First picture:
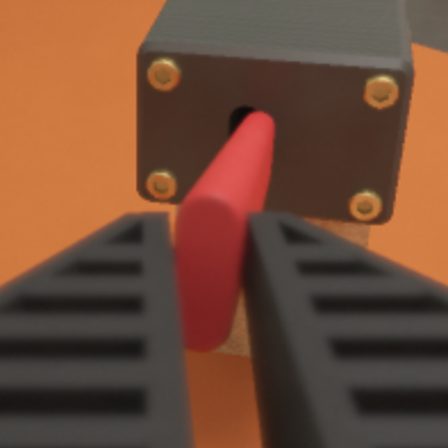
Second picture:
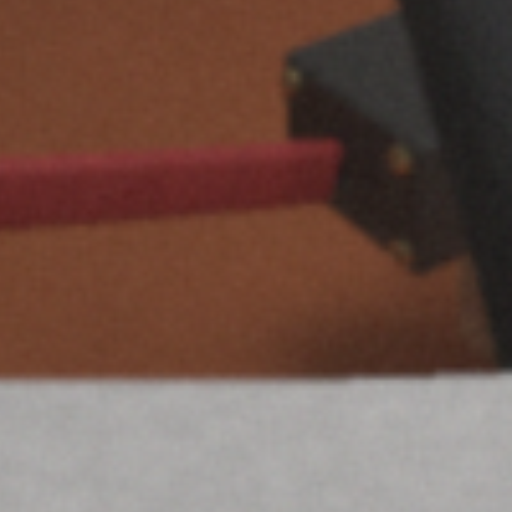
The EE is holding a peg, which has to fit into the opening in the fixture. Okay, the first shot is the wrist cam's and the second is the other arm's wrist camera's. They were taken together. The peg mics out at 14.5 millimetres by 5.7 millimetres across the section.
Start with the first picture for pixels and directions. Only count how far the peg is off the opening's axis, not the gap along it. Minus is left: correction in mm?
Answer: -2.6 mm
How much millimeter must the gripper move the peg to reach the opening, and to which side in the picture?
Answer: 2.6 mm to the left
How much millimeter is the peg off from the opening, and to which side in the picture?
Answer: 2.6 mm to the right
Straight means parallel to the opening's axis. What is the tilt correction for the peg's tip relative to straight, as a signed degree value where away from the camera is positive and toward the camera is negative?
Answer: -20°
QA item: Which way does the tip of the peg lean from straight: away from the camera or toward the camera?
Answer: The tip leans 20° away from the camera.
